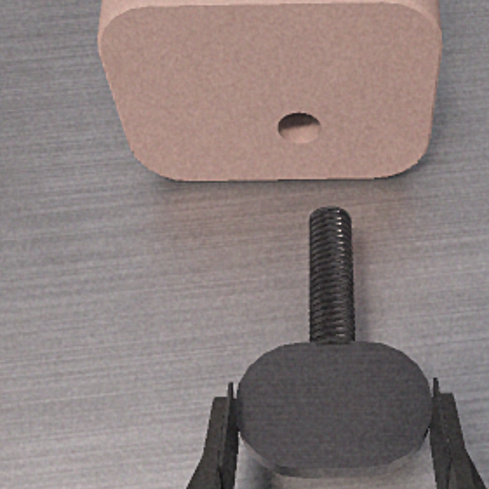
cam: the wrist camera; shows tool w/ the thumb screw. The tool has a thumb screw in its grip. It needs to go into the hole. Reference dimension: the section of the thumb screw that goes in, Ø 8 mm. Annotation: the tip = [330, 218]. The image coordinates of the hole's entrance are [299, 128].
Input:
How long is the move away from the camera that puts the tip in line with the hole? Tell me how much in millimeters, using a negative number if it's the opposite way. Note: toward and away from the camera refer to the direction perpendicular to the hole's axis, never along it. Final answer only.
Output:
-0.4
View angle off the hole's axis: 48°
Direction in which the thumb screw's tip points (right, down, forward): [-0.02, -0.91, 0.41]
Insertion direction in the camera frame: [-0.02, -0.91, 0.41]
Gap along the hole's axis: 20.6 mm
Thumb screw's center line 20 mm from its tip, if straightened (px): [331, 314]
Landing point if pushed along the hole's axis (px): [328, 129]
